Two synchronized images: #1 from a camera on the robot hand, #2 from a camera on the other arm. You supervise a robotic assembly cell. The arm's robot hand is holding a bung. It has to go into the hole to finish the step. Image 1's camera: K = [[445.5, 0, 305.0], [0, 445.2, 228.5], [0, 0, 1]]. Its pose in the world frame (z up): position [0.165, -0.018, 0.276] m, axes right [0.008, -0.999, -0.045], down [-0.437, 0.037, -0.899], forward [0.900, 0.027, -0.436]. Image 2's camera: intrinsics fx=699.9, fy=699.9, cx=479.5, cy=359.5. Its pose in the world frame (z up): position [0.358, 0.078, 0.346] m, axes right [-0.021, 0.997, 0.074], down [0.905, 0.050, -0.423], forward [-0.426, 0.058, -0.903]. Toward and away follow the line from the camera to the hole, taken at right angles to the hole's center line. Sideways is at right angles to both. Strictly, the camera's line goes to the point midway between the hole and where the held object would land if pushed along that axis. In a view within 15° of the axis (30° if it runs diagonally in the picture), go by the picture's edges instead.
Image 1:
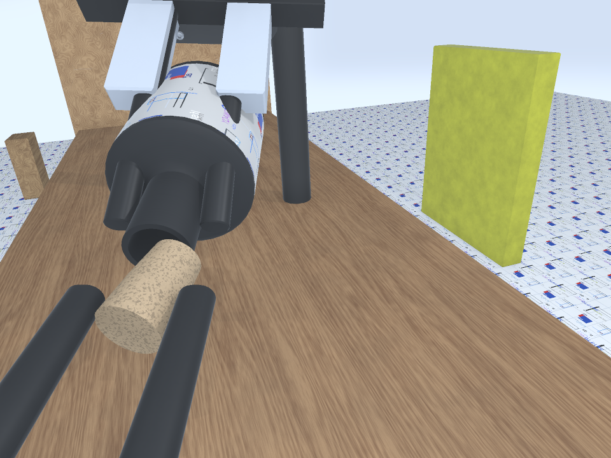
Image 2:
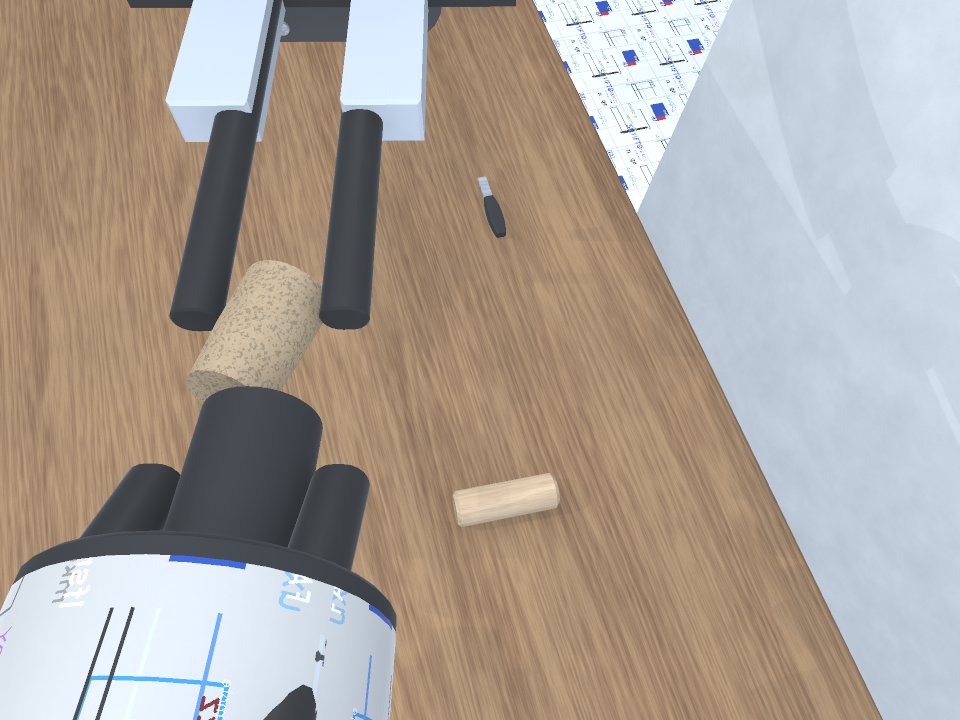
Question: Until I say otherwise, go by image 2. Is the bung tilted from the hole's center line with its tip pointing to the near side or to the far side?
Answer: Far side
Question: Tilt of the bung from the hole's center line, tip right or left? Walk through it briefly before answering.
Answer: Tip at [225, 396]
30 mm back along its center line: [283, 301]
If it were straight, that would be at [254, 298]
The difference has a component of 28.9 px right
At about 4.27 px/mm, that's 28.9 / 4.27 = 6.8 mm
Its back end leans asin(6.8 / 30) = 13° that way, so its tip points left
Answer: Left
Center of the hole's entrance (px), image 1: [157, 250]
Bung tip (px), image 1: [177, 258]
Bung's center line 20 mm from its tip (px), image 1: [149, 300]
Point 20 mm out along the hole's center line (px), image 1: [142, 291]
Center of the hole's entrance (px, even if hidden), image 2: [262, 422]
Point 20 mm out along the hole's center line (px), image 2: [279, 351]
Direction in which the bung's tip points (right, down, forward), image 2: [-0.25, 0.75, -0.61]
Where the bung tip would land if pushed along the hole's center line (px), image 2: [219, 417]
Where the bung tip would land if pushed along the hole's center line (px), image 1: [181, 248]
